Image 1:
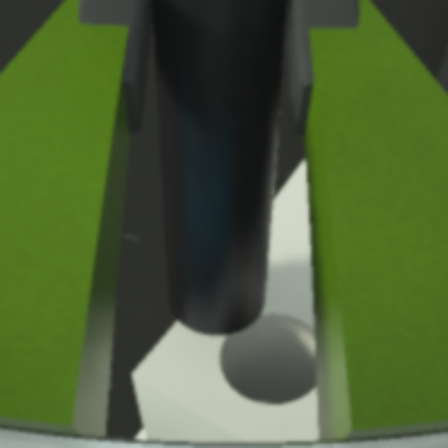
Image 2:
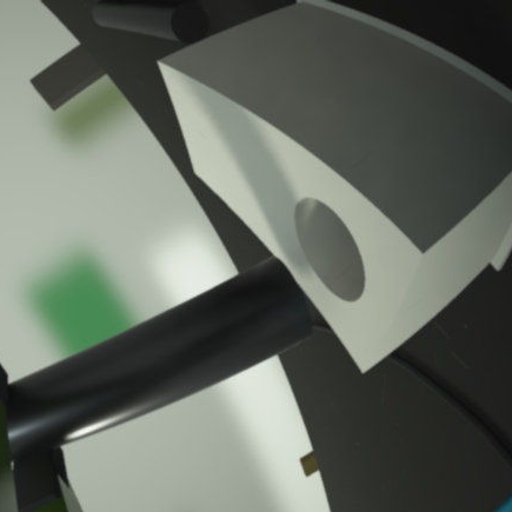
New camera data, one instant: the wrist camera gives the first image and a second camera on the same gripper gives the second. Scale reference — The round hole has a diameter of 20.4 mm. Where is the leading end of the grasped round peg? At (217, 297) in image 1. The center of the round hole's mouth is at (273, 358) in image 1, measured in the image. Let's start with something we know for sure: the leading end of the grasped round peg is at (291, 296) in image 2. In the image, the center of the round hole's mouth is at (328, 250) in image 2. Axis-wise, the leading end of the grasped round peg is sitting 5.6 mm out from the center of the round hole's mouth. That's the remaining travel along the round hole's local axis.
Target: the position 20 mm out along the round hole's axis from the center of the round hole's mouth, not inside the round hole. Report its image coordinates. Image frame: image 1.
(280, 312)
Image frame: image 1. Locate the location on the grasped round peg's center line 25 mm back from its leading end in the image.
(217, 215)
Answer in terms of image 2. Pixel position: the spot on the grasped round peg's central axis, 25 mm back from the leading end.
(188, 348)
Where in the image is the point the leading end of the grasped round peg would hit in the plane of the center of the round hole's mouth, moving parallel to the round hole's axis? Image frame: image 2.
(310, 284)
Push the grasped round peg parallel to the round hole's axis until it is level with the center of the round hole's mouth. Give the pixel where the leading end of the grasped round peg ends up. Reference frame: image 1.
(216, 310)
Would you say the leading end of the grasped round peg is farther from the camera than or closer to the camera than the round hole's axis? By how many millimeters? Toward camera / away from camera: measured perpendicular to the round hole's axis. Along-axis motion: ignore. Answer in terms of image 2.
15.0 mm farther
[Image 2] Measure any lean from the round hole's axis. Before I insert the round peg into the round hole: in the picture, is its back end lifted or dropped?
Lifted
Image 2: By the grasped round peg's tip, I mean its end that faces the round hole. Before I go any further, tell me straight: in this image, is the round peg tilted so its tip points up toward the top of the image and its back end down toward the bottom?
No
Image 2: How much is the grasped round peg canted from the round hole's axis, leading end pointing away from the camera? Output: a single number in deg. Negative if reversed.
-6
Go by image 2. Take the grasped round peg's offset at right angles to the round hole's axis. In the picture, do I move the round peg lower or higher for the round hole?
Move it higher in the picture.
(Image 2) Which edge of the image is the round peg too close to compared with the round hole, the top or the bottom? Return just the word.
bottom
